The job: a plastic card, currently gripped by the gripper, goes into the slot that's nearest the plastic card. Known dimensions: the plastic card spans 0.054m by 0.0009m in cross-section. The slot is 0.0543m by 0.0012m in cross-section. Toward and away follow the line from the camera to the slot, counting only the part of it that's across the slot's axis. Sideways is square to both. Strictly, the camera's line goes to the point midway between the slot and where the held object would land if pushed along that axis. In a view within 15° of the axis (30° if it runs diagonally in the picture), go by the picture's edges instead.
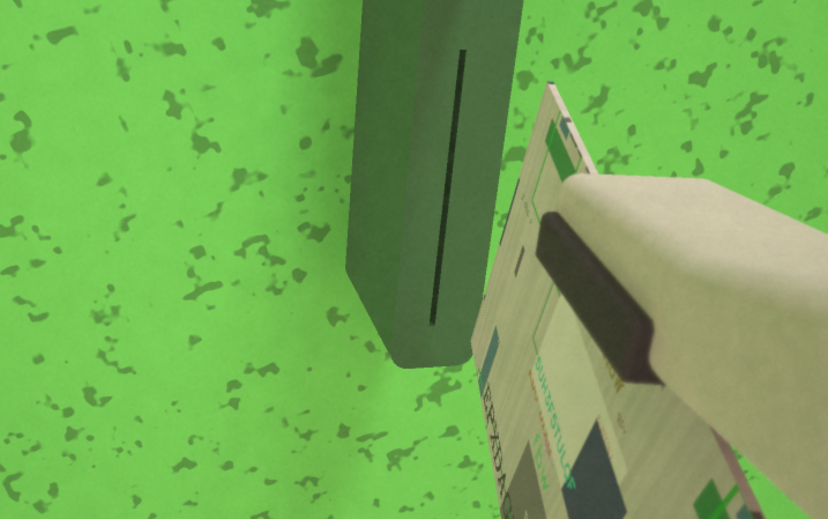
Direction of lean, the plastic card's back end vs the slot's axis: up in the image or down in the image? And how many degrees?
down, 21°
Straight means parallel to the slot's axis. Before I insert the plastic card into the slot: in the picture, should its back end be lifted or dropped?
Lifted
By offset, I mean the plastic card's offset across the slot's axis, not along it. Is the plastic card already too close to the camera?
No
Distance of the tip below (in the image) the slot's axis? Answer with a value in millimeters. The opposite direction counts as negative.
-2.9
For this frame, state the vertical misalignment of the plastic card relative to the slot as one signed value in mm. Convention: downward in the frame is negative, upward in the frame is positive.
+2.9 mm
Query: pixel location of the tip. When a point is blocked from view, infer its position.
[506, 228]
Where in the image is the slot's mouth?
[446, 197]
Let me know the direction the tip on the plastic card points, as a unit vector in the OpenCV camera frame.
[0.10, -0.58, 0.81]
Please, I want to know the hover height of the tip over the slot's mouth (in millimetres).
16.4 mm
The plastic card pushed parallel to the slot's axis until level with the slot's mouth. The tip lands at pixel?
[465, 193]
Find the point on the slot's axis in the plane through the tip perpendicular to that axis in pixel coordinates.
[484, 233]
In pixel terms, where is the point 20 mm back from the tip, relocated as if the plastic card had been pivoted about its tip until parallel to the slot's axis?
[573, 287]
